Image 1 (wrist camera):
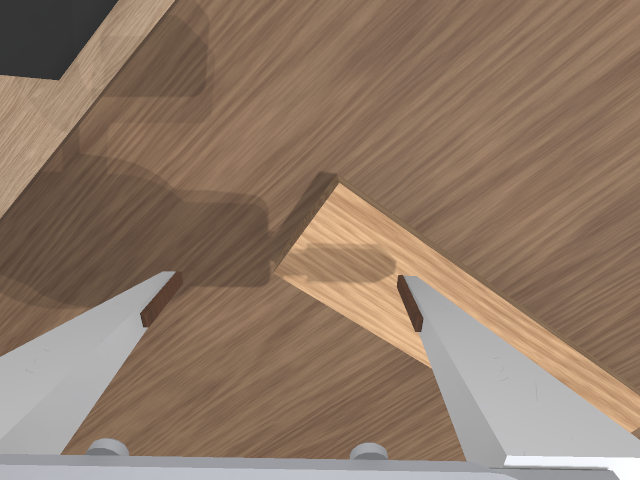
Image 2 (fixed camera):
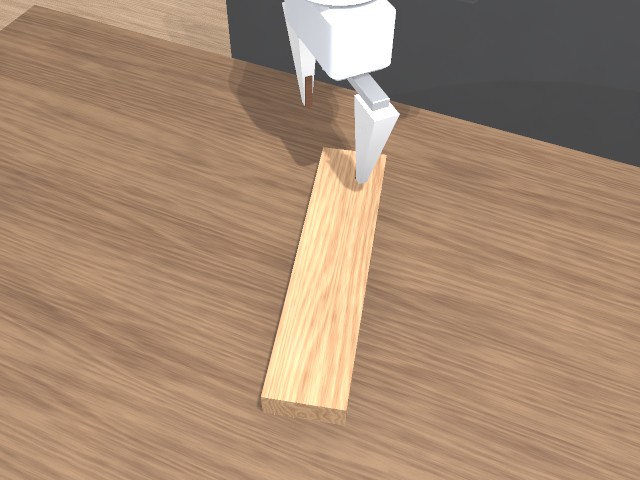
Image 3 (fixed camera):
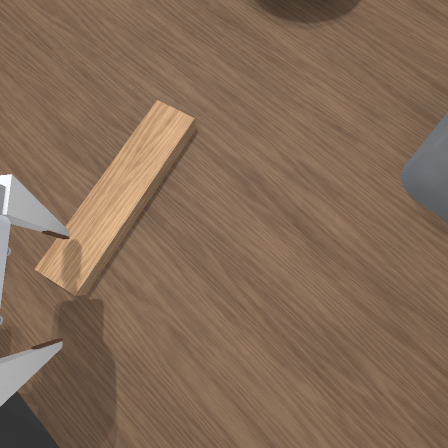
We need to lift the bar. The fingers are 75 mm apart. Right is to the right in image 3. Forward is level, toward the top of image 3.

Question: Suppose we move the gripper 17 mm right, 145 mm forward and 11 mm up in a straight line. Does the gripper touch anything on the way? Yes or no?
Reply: No
